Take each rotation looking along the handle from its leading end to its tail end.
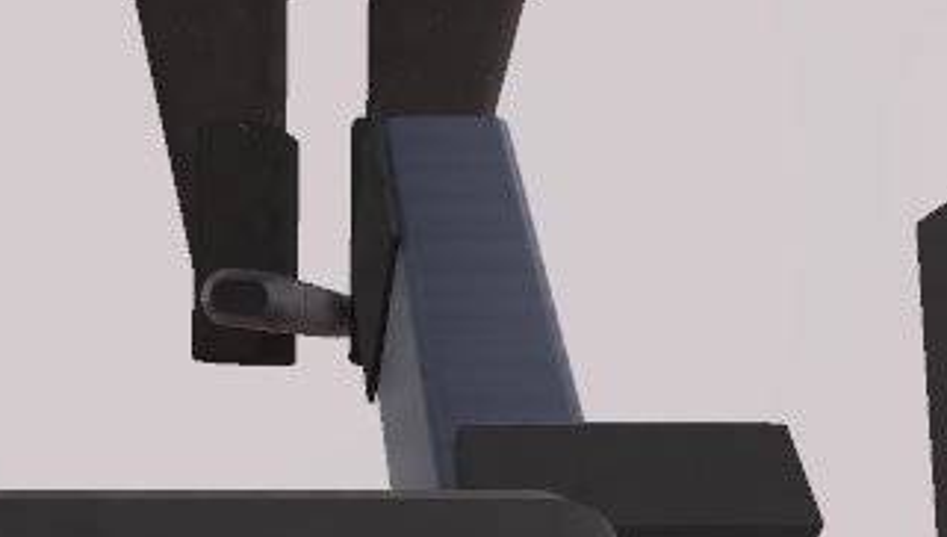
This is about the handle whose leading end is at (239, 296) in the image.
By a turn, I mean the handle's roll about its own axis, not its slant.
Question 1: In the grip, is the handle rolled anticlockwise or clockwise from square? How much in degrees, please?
Clockwise, 4 degrees
